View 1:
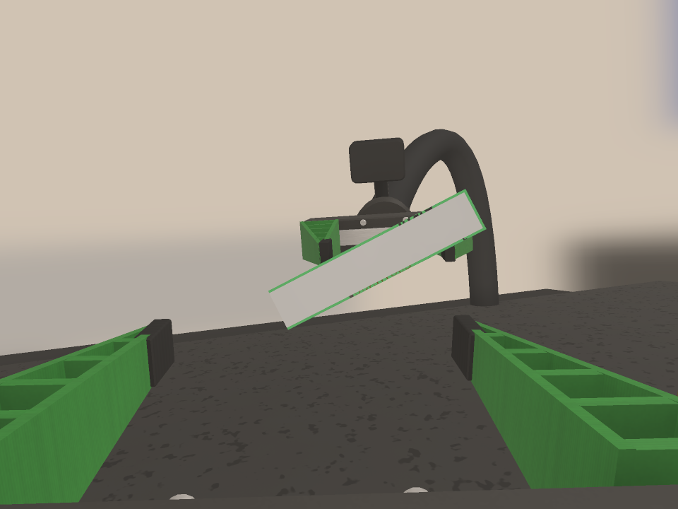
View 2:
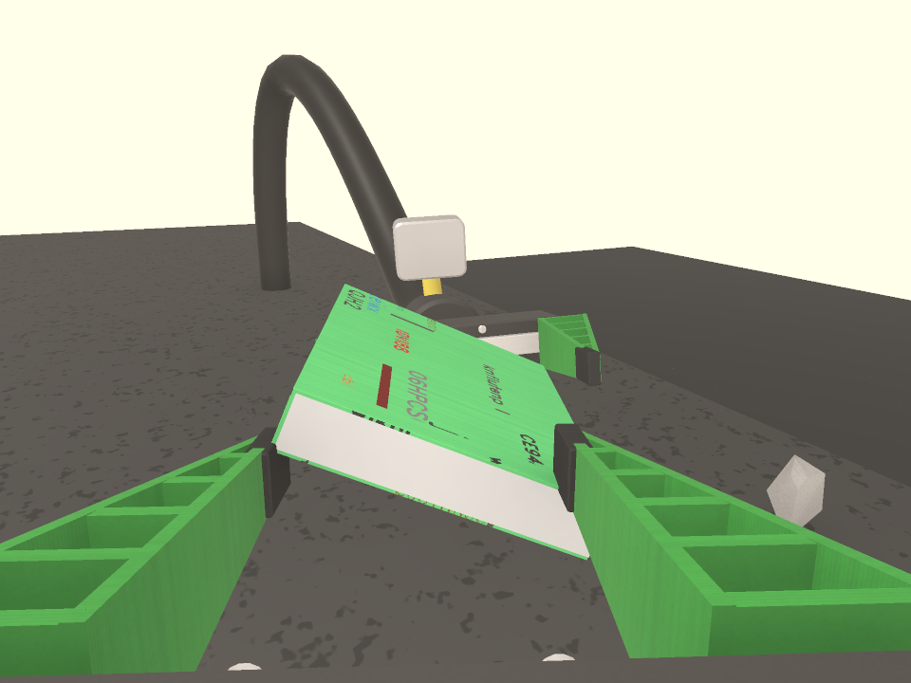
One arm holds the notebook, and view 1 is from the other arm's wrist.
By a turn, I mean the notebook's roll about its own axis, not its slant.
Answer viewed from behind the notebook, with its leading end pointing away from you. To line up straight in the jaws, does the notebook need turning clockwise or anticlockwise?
Anticlockwise

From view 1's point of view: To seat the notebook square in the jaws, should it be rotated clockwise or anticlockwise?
Clockwise

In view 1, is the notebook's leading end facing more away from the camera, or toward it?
Toward

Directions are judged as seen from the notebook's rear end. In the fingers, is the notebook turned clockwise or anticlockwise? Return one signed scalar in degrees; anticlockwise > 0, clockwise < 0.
-24.2

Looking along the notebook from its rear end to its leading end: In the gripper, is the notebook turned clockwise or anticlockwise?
Clockwise
